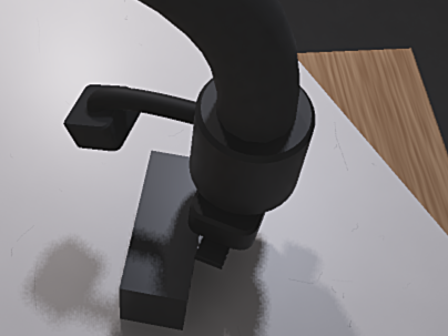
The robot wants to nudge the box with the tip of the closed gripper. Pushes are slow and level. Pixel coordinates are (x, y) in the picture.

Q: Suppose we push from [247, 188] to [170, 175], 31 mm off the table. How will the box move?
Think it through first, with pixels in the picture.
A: In the picture, it goes mostly left.
The center of mass is at [166, 238]. Projected to the push's height, it's at [166, 233].
The push's line passes above the center of mass.
Pushing left, above the center of mass, turns it counterclockwise.
Answer: It slides, and turns counterclockwise by about 35° (seen from above).
